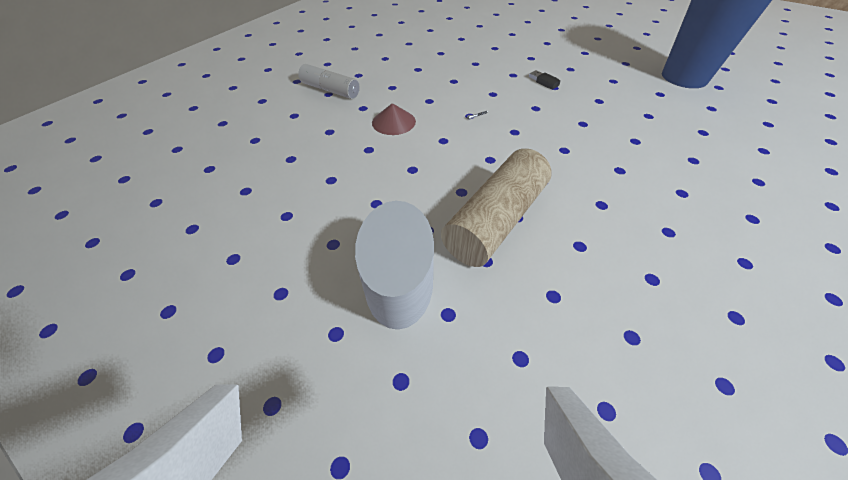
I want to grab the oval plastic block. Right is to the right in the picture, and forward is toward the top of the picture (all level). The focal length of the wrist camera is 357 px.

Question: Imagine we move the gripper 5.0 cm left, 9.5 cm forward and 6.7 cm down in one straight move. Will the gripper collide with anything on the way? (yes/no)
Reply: yes
